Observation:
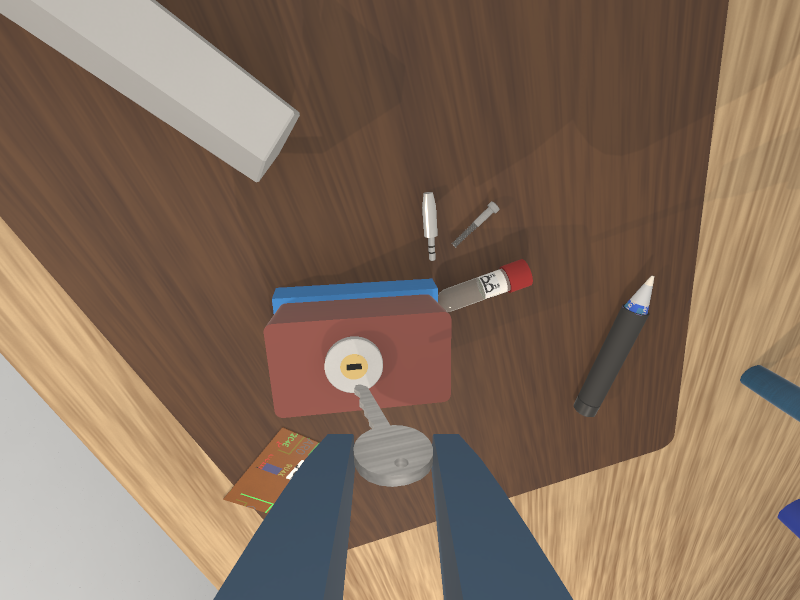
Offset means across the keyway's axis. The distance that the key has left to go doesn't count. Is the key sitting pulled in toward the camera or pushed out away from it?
Pushed out away from the camera, 3.6 mm.
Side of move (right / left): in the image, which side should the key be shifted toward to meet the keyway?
Left
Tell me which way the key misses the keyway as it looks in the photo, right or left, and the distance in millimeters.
Right, 1.2 millimeters
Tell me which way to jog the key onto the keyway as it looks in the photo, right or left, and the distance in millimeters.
Left, 1.2 millimeters
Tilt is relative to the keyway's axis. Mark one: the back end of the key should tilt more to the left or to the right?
left
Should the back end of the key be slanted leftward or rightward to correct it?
It should be slanted leftward.
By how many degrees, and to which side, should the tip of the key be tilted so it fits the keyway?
12° to the right
